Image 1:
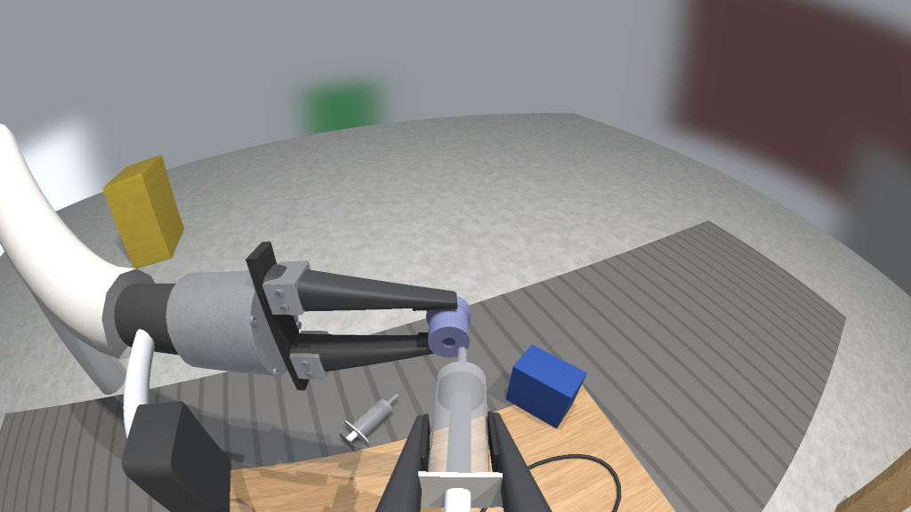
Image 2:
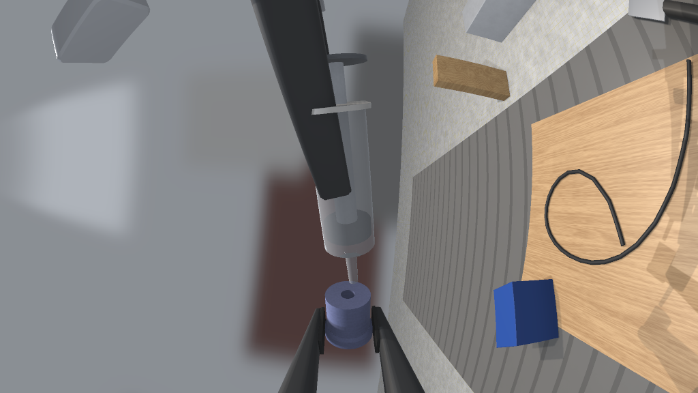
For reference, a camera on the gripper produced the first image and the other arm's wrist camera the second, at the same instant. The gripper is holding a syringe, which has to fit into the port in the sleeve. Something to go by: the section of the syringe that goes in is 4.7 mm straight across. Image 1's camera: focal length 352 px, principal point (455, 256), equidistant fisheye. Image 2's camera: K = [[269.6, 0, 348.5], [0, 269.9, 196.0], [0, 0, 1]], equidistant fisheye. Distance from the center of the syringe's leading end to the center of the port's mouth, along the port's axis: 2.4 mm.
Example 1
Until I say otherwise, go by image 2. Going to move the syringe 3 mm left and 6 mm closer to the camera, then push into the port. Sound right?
No. Swing the syringe's back end 4° right and 3° farther from the camera, pivoting on its tip. Then make that move, and push it straight in.
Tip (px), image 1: (462, 350)
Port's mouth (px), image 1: (448, 342)
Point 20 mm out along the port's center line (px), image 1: (449, 375)
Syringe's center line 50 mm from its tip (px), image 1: (459, 440)
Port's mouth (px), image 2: (347, 294)
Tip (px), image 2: (353, 281)
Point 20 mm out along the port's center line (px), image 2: (346, 252)
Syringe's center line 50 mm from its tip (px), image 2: (341, 166)
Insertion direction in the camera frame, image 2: [0.02, 0.95, 0.32]
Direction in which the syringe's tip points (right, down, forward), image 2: [0.09, 0.93, 0.37]
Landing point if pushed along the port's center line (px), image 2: (353, 285)
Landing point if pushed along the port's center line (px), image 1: (462, 346)
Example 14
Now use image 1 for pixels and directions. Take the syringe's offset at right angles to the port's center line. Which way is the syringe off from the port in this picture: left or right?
right
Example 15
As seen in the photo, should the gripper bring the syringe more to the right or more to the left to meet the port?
It should bring it more to the left.
